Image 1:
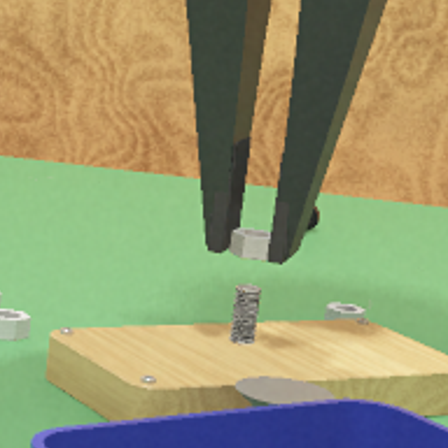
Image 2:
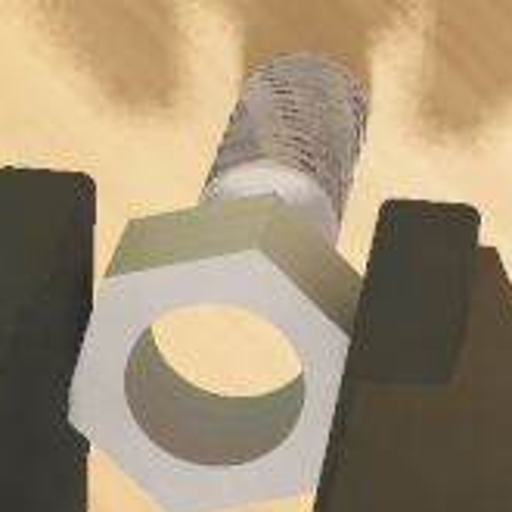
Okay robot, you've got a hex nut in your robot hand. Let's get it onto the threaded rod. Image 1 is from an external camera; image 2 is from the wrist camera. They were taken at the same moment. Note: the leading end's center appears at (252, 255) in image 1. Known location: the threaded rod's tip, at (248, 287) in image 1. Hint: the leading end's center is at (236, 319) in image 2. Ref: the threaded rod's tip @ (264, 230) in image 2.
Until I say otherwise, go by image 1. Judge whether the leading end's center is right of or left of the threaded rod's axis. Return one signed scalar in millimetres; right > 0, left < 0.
0
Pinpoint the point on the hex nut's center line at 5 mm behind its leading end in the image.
(255, 239)
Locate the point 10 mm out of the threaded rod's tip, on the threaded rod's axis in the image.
(253, 255)
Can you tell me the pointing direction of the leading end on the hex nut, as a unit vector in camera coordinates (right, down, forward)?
[-0.13, 0.97, 0.21]
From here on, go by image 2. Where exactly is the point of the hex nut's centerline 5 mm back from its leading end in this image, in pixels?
(220, 367)
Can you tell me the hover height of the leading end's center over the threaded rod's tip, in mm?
10 mm
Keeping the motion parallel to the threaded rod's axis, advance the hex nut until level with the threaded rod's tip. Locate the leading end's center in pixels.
(264, 234)
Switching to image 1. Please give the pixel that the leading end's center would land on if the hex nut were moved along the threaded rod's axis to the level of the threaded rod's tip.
(248, 287)
